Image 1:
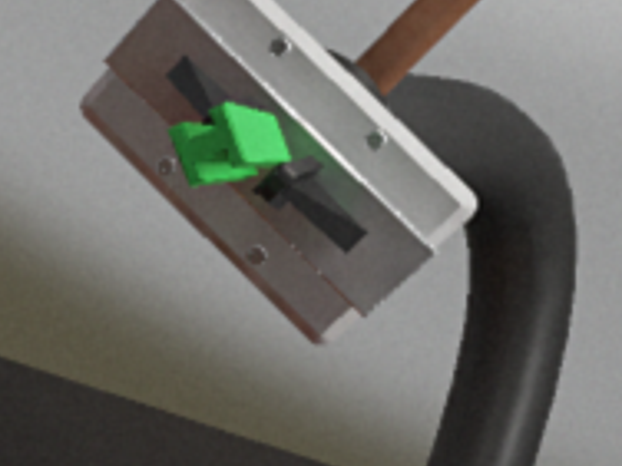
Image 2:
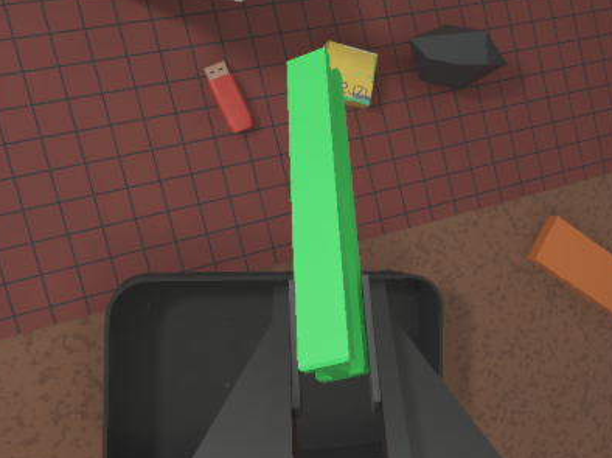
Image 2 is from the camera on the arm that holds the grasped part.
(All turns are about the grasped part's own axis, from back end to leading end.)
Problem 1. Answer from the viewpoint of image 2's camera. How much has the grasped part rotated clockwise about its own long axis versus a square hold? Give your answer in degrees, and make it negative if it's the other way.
-23.5
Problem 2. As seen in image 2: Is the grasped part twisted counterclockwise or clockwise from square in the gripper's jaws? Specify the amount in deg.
23.5° counterclockwise
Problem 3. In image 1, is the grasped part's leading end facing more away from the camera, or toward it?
Toward
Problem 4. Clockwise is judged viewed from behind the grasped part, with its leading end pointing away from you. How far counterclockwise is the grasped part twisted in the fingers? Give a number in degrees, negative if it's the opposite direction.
23.5
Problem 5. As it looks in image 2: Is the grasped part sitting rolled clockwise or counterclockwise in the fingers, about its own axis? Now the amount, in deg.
23.5° counterclockwise
